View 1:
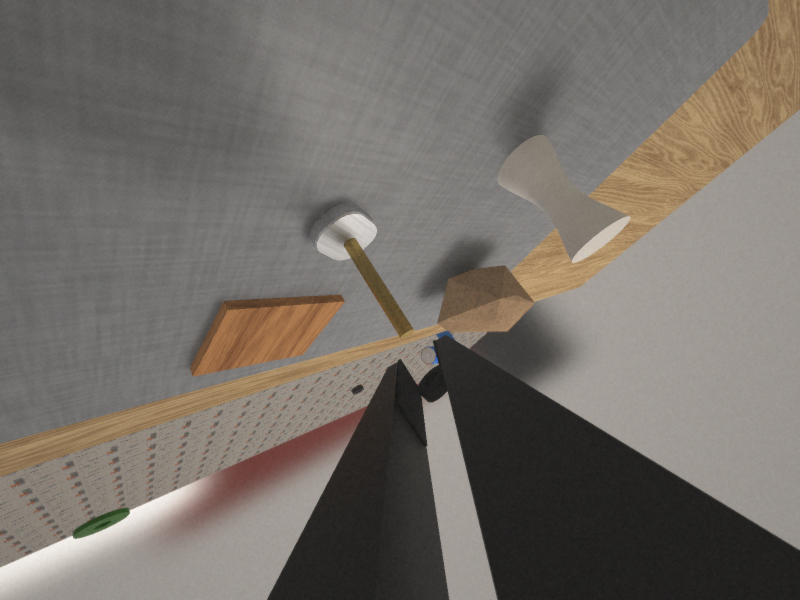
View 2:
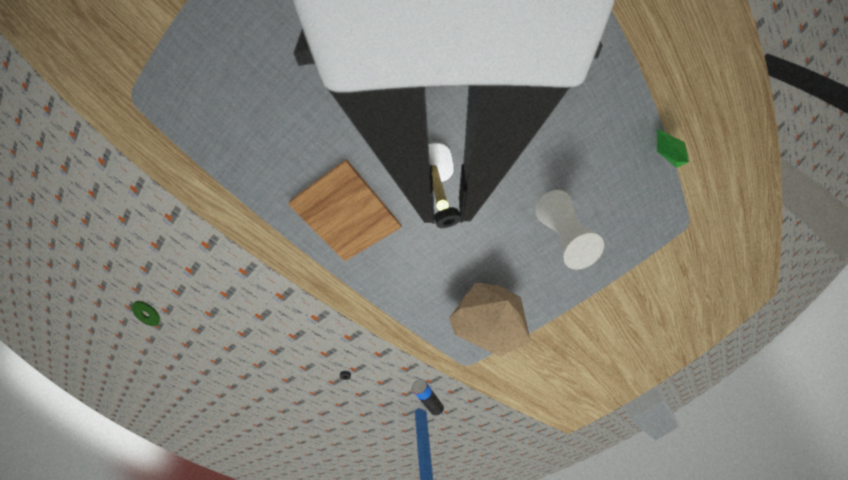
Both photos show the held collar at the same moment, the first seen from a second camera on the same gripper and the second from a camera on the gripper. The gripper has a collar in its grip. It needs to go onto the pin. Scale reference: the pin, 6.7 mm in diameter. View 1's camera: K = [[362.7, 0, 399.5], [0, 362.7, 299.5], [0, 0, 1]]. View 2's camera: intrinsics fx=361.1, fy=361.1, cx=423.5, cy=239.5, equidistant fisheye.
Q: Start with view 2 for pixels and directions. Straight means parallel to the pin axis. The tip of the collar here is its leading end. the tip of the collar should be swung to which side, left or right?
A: right
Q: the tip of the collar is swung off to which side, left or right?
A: left
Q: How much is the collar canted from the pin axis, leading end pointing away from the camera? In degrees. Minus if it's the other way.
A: -32
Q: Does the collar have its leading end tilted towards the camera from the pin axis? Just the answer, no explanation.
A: yes
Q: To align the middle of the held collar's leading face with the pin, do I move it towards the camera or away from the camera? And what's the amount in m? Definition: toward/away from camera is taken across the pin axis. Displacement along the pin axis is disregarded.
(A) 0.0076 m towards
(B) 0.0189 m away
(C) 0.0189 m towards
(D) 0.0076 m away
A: D
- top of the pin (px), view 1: [407, 334]
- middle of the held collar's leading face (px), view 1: [430, 378]
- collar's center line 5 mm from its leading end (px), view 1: [439, 387]
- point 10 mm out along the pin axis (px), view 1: [420, 354]
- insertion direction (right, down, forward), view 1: [-0.50, -0.78, 0.37]
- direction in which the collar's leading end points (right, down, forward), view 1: [-0.70, -0.70, -0.14]
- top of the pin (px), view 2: [442, 205]
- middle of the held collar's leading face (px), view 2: [446, 213]
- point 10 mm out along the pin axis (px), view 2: [444, 214]
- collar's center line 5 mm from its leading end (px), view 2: [448, 221]
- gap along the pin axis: 0.0214 m
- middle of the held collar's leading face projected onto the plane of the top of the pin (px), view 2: [441, 194]
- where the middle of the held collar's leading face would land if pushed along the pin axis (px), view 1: [401, 331]
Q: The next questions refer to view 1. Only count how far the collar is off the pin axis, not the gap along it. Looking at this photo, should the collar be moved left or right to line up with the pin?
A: It should be moved right.
